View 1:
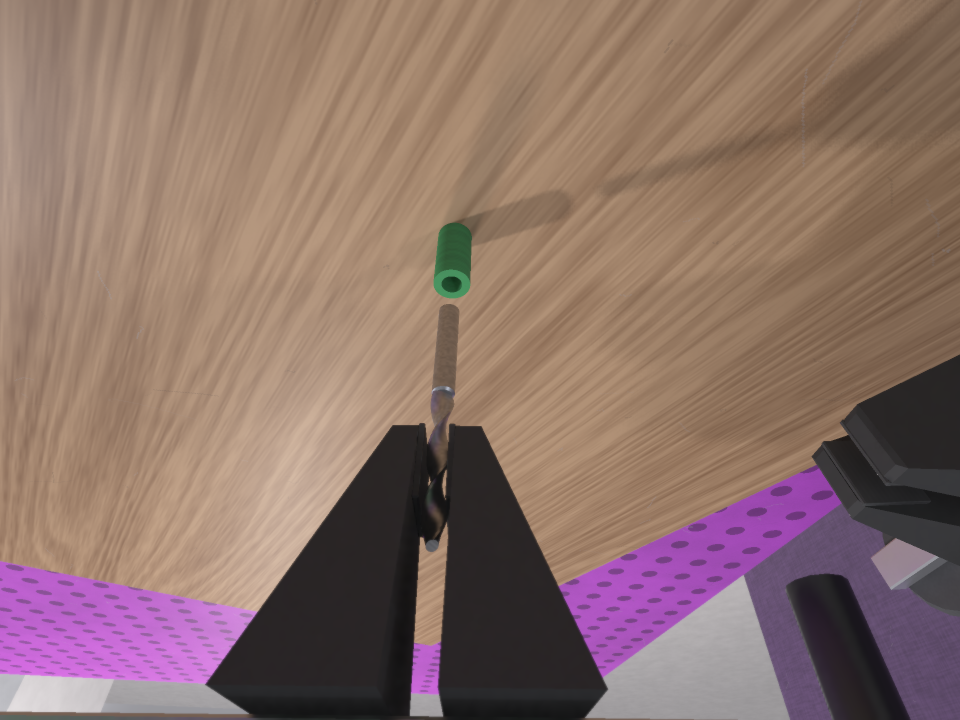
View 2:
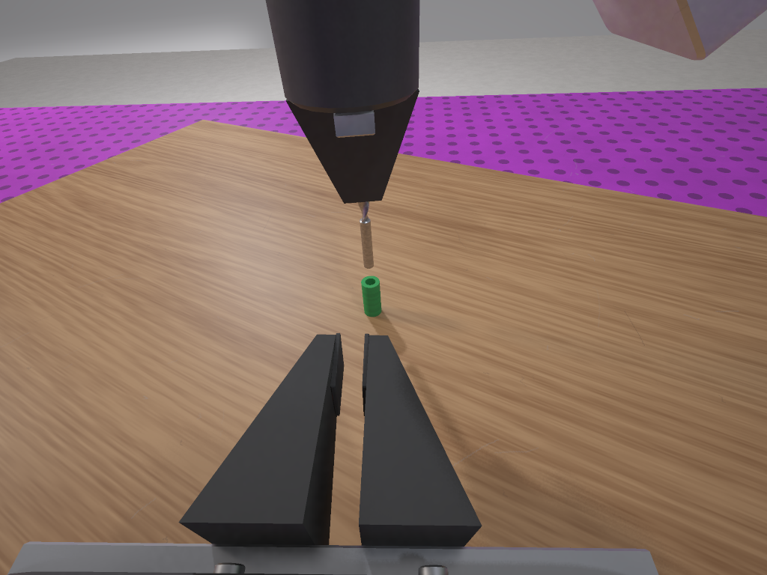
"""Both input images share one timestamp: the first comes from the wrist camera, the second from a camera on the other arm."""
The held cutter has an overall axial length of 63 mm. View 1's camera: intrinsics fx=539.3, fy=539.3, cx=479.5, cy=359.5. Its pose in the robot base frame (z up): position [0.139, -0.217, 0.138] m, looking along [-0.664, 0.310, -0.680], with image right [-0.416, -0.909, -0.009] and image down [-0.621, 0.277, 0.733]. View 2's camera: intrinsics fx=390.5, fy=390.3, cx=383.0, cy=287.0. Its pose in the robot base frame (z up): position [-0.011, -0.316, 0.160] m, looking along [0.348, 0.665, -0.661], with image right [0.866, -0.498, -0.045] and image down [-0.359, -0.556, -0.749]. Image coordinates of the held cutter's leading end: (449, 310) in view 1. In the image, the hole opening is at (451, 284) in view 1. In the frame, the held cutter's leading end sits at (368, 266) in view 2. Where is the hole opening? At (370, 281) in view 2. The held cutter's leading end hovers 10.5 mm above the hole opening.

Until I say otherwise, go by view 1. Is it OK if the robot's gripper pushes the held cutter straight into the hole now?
Yes. It's lined up and straight, so slide it straight in.
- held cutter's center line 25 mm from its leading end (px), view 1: (444, 383)
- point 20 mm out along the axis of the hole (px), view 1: (448, 335)
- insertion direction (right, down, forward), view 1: [0.01, -0.73, 0.68]
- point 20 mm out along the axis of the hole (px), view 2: (367, 251)
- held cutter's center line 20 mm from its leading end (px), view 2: (366, 234)
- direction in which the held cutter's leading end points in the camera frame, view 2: [0.04, 0.75, 0.66]
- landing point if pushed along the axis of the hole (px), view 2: (370, 281)
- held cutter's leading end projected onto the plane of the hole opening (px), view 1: (451, 284)
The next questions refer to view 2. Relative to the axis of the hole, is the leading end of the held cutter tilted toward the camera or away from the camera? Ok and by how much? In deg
0 degrees
